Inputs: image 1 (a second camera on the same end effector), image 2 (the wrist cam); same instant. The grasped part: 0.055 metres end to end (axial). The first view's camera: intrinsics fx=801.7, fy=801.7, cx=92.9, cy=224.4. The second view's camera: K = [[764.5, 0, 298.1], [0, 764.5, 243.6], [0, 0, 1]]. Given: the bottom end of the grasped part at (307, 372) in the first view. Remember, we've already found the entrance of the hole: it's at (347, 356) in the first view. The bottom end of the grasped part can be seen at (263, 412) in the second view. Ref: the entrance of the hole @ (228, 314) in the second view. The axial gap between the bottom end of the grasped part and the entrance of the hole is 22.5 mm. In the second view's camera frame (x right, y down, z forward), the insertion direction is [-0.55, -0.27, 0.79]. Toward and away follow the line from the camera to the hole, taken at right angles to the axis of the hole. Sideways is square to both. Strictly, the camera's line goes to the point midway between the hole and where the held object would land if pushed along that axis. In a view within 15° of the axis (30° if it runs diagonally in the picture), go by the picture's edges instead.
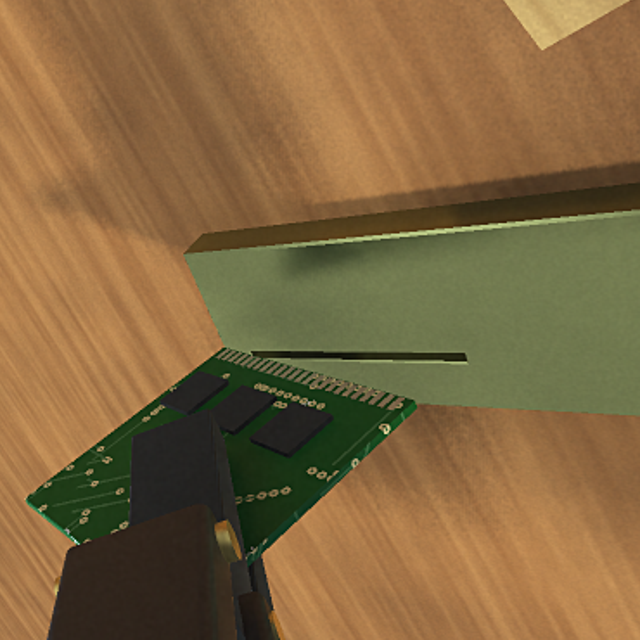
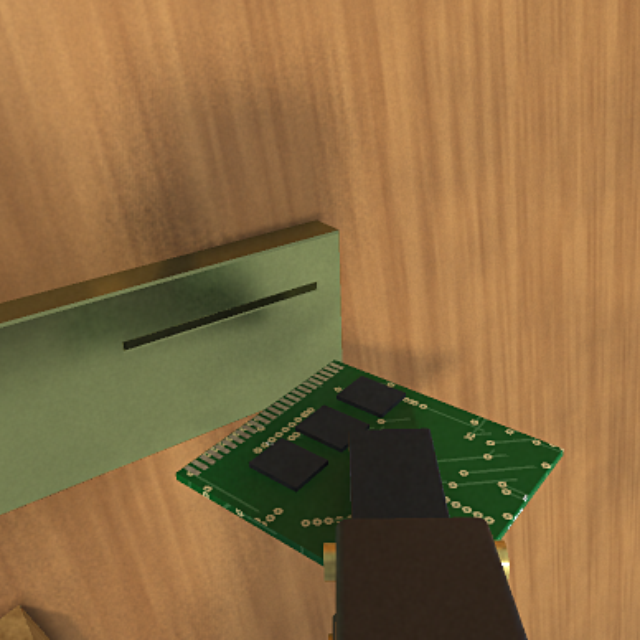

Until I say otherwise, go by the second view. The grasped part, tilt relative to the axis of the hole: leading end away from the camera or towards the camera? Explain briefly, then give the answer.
If it were straight, the grasped part would be seen about 43° from end-on
It's seen about 56° from end-on
Its rear end leans 56 - 43 = 13° away from the camera, so its leading end points towards the camera
Answer: towards
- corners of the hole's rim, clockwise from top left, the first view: (250, 352), (462, 354), (465, 362), (253, 358)
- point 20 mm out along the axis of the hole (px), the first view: (312, 415)
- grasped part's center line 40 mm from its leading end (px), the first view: (156, 498)
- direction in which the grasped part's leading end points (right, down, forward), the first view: [0.78, -0.47, 0.42]
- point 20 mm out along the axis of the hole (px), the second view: (273, 347)
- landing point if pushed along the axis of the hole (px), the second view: (213, 369)
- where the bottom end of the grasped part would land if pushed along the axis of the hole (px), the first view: (349, 308)

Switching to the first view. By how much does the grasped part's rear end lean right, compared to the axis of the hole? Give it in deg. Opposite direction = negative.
-14

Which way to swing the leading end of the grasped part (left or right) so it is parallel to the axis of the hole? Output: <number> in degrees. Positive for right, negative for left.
-14
